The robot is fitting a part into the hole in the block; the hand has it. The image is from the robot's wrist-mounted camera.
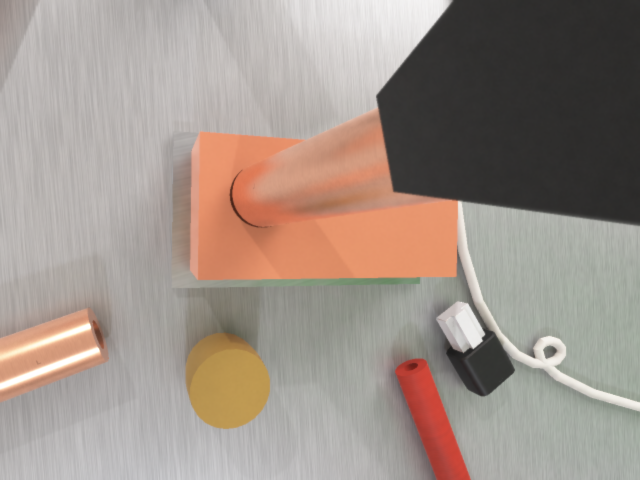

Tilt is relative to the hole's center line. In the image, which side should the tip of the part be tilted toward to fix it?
Right

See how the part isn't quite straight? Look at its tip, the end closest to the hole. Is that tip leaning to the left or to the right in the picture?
Left

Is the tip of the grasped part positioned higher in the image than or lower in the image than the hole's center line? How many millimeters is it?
0.1 mm higher

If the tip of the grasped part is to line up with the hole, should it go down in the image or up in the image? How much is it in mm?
0.1 mm down

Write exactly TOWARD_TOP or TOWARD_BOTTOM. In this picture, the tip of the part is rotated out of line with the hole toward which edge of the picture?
TOWARD_BOTTOM

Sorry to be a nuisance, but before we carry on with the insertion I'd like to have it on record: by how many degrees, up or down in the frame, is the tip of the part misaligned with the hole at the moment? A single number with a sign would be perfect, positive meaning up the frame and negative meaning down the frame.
-3°
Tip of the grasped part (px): x=262, y=195
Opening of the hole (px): x=261, y=195
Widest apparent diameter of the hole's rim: 64 px
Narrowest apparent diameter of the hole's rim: 62 px
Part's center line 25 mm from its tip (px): x=305, y=182
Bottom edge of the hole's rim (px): x=261, y=227
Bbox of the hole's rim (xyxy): [229, 164, 292, 227]
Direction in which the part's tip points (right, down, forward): [-0.49, 0.03, 0.87]
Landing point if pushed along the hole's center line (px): x=261, y=195
